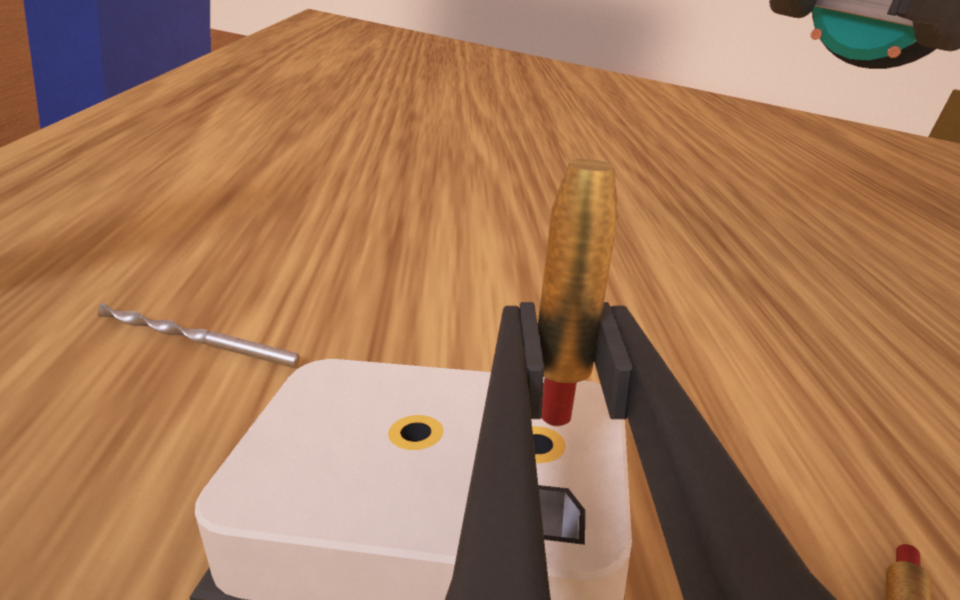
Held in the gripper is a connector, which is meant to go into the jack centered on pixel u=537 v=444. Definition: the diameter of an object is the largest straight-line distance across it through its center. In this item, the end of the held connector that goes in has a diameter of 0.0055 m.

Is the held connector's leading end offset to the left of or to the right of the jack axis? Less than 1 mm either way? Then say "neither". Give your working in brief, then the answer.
Tip at (554, 419), jack at (537, 444)
Gap along the axis ≈ 10.7 mm
Pushed straight in, it lands at (552, 467)
Its miss has a component of 16.0 px to the right
Scale that way ≈ 5.41 px/mm
Offset = 16.0 / 5.41 = 3.0 mm
So: Right
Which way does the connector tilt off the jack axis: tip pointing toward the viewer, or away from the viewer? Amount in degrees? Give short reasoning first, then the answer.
If it were straight, the connector would be seen about 53° from end-on
It's seen about 54° from end-on
Its tail end leans 54 - 53 = 1° away from the viewer, so its tip points toward the viewer
So: Toward, 1°
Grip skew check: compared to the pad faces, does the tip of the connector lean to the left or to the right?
Left
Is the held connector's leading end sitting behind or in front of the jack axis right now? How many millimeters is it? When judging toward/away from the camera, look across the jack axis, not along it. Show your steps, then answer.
Tip at (554, 419), jack at (537, 444)
Gap along the axis ≈ 10.7 mm
Pushed straight in, it lands at (552, 467)
Its miss has a component of 22.0 px toward the viewer
Scale that way ≈ 3.56 px/mm
Offset = 22.0 / 3.56 = 6.2 mm
So: In front, 6.2 mm
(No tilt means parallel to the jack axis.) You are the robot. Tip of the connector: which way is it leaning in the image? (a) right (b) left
b
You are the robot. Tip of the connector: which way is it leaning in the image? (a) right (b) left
b
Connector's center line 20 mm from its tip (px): (569, 318)
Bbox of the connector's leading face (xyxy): [543, 413, 565, 426]
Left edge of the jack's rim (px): (521, 442)
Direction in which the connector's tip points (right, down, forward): [-0.07, 0.89, 0.46]
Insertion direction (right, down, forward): [0.00, 0.89, 0.46]
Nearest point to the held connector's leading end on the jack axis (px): (539, 397)
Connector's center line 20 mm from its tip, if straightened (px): (561, 318)
